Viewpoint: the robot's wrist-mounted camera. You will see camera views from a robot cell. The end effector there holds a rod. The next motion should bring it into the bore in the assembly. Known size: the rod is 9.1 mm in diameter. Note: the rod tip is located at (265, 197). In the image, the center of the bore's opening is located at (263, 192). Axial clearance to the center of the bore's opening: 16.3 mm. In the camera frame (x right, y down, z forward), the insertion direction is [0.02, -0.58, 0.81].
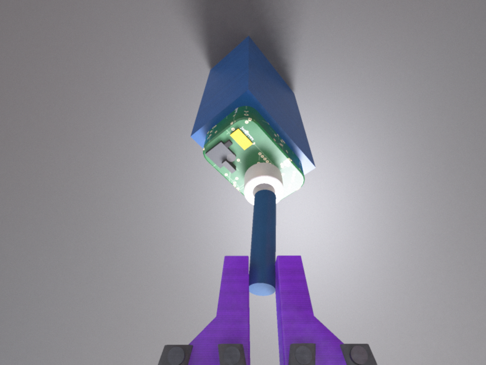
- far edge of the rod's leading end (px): (265, 204)
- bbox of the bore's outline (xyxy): [252, 183, 275, 201]
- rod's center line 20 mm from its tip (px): (263, 237)
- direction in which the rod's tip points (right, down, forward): [0.08, -0.72, 0.69]
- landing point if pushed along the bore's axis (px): (263, 174)
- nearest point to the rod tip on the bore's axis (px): (265, 215)
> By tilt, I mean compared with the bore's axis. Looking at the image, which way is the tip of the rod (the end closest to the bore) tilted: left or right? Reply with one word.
right
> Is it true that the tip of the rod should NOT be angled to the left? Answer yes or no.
no
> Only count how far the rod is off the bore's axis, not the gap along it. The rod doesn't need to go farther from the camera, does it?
Yes, it does.
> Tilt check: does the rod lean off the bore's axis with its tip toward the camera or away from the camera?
toward
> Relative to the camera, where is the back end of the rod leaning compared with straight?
Away from the camera
